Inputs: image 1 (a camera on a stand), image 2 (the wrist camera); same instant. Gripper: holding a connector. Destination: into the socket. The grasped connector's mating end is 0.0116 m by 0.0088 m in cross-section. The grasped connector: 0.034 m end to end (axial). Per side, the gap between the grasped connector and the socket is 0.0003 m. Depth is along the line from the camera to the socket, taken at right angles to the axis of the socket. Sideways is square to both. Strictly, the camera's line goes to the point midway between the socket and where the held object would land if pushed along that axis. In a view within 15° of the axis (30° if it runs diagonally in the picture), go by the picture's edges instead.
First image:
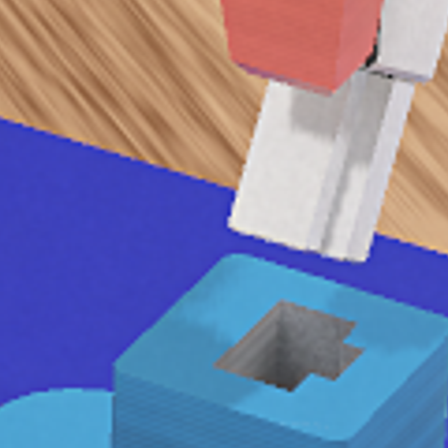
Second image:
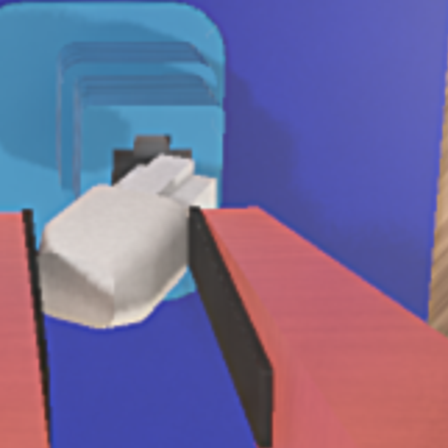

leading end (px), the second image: [177, 192]
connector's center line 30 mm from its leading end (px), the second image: [88, 276]
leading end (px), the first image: [290, 243]
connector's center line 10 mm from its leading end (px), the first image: [325, 121]

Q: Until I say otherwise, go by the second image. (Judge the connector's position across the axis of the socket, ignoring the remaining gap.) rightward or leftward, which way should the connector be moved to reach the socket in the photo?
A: leftward
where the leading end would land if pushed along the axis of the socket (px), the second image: [165, 165]
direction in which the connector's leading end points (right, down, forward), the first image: [-0.27, 0.96, 0.03]
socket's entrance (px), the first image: [286, 344]
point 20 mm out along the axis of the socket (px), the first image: [300, 128]
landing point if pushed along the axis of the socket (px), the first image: [283, 360]
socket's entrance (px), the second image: [151, 170]

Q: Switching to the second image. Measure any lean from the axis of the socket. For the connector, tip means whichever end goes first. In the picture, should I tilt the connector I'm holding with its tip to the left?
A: Yes

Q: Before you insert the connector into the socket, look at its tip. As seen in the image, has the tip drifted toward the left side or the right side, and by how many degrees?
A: The right side, 28 degrees
